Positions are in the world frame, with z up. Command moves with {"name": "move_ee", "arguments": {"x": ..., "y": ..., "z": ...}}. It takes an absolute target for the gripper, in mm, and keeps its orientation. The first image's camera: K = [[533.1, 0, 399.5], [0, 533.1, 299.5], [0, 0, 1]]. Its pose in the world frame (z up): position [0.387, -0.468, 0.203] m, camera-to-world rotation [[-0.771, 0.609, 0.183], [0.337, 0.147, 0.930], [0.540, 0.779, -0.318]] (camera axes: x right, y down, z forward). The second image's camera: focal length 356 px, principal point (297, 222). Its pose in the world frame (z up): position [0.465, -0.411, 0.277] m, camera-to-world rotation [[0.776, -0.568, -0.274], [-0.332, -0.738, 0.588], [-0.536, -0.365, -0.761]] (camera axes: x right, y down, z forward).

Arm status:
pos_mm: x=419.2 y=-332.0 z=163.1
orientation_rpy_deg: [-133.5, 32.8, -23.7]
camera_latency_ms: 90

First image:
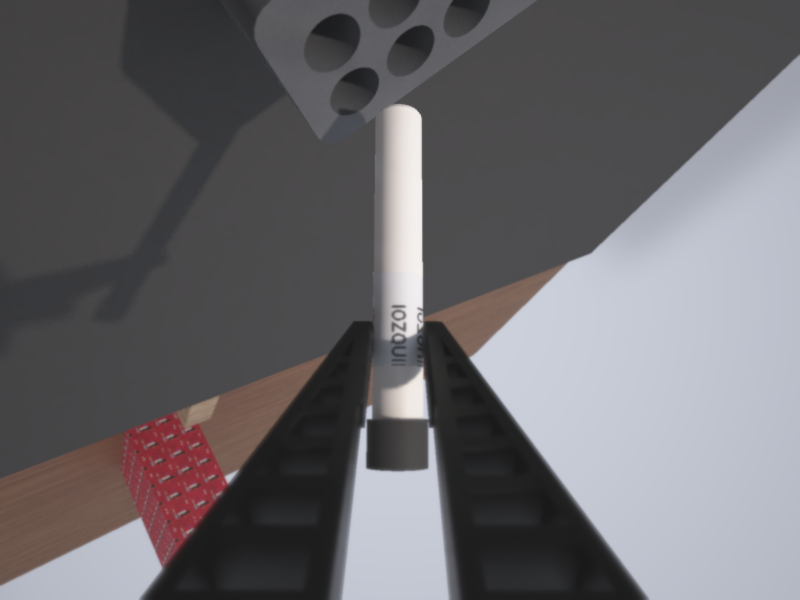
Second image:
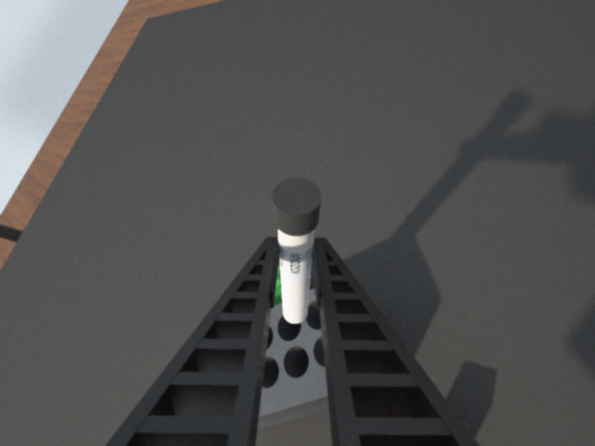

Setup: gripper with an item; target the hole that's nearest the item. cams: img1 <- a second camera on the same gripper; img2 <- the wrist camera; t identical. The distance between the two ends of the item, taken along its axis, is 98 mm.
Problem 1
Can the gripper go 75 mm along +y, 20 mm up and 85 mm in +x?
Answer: {"name": "move_ee", "arguments": {"x": 504.2, "y": -257.0, "z": 183.1}}
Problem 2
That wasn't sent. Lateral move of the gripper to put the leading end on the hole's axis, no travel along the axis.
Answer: {"name": "move_ee", "arguments": {"x": 424.9, "y": -333.6, "z": 163.1}}
